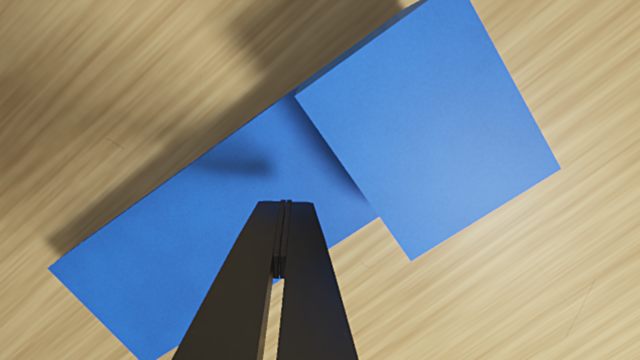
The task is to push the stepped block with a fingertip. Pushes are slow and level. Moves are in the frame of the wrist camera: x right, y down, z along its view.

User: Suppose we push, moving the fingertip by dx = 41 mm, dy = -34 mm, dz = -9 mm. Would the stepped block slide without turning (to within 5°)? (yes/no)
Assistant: yes

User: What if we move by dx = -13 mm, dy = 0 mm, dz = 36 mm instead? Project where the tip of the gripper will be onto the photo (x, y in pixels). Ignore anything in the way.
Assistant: (259, 203)

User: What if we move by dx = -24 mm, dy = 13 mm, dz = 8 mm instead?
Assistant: (216, 246)

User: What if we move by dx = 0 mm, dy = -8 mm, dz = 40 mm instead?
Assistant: (294, 183)

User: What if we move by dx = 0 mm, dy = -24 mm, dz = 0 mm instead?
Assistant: (286, 132)

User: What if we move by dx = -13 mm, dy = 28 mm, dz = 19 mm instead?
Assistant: (254, 285)

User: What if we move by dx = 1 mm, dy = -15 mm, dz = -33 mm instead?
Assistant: (277, 153)

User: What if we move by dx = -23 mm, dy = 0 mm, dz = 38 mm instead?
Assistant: (236, 203)
